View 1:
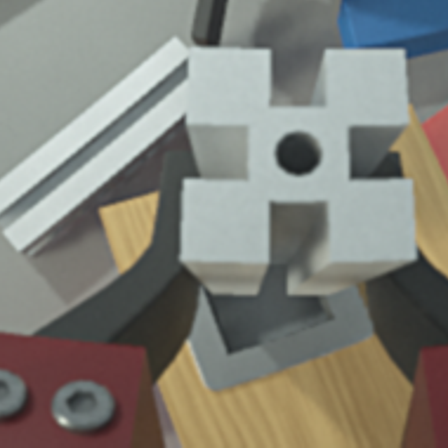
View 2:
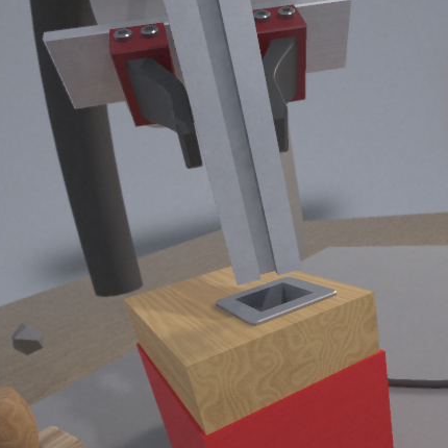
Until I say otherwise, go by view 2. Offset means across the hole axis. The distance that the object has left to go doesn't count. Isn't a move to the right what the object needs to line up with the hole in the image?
Yes
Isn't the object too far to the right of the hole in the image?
No
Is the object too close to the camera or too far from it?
Too close
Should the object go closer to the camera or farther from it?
Farther
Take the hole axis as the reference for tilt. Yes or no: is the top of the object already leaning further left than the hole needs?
yes
